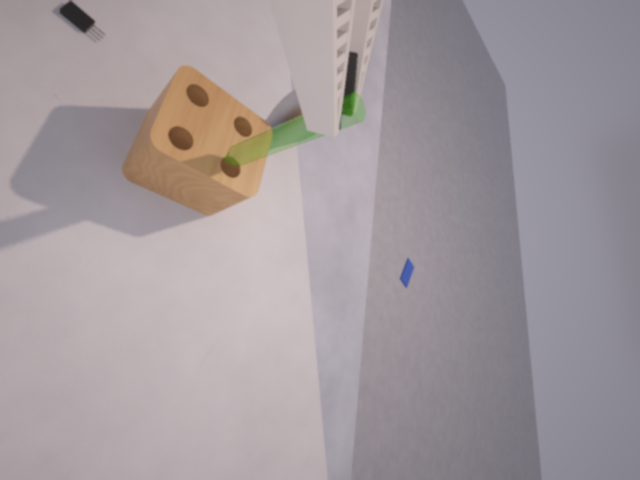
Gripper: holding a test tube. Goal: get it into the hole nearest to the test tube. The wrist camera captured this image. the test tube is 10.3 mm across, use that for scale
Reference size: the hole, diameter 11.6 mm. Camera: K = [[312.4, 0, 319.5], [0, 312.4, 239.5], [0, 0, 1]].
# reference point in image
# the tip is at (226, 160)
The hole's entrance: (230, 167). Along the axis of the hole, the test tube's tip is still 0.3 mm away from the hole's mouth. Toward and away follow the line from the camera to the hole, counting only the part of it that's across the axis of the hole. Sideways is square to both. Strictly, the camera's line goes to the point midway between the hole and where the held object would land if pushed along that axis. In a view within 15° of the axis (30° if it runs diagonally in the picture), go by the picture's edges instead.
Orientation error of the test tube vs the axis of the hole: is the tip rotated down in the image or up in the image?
up
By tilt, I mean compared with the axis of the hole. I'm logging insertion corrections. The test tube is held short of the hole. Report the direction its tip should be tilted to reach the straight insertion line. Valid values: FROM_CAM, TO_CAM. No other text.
FROM_CAM
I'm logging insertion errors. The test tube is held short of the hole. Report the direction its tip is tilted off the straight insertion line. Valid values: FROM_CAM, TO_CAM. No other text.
TO_CAM
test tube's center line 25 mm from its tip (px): (258, 147)
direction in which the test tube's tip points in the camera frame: [-0.79, 0.08, 0.61]
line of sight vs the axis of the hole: 36°
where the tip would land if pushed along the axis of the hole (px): (226, 160)
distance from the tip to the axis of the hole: 4.0 mm
